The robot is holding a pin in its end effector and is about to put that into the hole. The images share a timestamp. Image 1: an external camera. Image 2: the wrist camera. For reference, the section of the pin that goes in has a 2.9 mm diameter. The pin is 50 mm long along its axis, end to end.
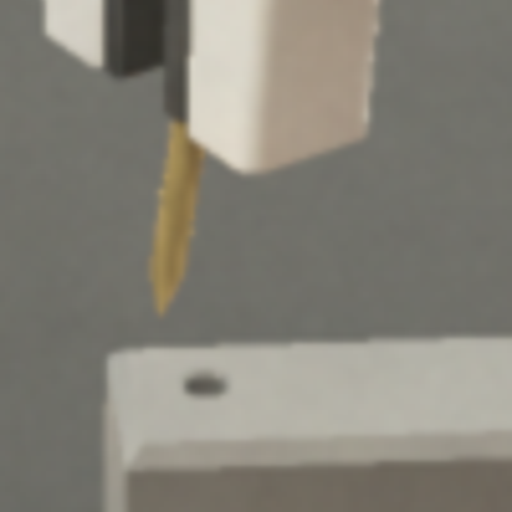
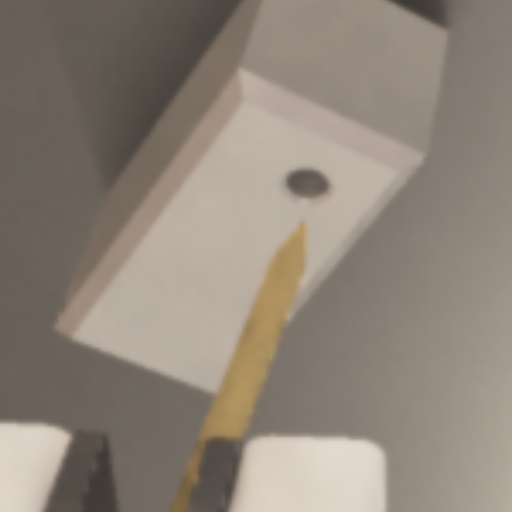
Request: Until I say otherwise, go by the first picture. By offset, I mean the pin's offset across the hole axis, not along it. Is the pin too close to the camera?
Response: Yes.
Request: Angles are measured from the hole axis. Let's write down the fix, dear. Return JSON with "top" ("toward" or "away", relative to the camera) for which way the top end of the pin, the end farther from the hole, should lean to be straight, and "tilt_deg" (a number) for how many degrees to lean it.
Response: {"top": "away", "tilt_deg": 3.2}
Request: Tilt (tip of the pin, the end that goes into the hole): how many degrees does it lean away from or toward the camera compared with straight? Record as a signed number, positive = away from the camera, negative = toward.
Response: 3.2°
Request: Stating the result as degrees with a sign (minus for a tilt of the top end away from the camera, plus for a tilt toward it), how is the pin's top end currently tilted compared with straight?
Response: +3.2°
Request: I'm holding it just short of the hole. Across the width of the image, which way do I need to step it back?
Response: To the right.
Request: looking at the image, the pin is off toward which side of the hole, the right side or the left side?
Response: the left side
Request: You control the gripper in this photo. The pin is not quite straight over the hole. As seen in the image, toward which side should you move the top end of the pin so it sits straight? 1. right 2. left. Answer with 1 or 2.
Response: 2
